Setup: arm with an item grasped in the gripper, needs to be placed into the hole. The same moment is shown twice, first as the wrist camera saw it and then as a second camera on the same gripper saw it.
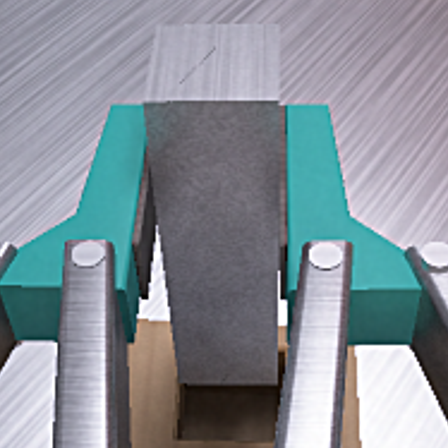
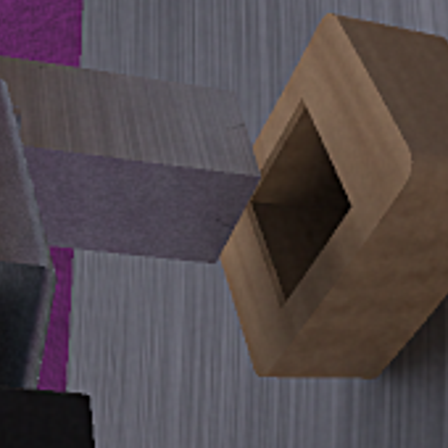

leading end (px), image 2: (225, 177)
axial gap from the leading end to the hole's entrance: 1.0 cm
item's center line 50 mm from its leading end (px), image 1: (219, 163)
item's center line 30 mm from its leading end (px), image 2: (42, 153)
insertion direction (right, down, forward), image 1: [-0.05, 0.72, 0.70]
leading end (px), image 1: (229, 345)
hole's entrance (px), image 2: (292, 203)

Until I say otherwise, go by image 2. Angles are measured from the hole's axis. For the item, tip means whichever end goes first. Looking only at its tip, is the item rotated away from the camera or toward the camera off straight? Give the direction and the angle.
Toward the camera, 5.1°
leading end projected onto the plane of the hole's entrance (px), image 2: (281, 183)
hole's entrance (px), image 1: (232, 391)
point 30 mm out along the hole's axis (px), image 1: (235, 312)

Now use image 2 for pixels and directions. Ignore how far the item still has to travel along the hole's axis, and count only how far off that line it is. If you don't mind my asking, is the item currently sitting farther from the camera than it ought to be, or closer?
farther
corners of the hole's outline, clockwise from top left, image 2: (301, 104), (347, 206), (281, 301), (246, 200)
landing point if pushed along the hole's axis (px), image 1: (229, 370)

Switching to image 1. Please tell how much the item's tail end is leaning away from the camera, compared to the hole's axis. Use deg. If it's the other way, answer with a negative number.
4.1

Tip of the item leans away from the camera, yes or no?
No

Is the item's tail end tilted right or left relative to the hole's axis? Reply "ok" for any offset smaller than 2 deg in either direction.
left
